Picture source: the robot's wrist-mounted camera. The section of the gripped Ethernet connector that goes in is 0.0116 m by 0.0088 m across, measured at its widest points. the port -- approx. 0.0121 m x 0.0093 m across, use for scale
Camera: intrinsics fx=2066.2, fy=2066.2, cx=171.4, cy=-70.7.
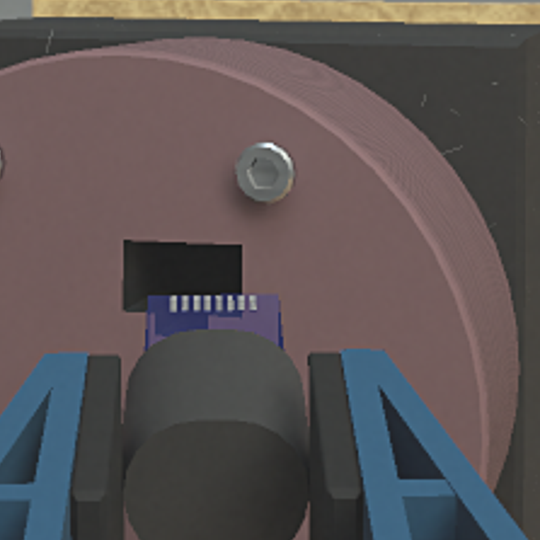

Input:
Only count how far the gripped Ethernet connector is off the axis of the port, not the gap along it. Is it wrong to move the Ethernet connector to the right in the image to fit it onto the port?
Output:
Yes

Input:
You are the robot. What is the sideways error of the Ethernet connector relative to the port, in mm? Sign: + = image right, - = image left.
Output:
+7.4 mm

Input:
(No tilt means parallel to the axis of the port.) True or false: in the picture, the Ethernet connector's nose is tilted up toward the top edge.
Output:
True

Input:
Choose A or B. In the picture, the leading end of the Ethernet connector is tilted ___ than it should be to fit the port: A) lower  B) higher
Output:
B

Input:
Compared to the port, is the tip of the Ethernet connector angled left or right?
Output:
Left.

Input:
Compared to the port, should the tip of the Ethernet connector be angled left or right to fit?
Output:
Right.

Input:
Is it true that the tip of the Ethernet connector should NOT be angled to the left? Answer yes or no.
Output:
yes

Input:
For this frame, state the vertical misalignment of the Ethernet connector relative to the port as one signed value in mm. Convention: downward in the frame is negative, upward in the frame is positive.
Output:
-1.6 mm

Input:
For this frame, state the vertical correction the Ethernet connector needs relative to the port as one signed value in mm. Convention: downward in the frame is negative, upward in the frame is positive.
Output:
+1.6 mm

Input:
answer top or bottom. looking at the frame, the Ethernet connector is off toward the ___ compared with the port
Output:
bottom
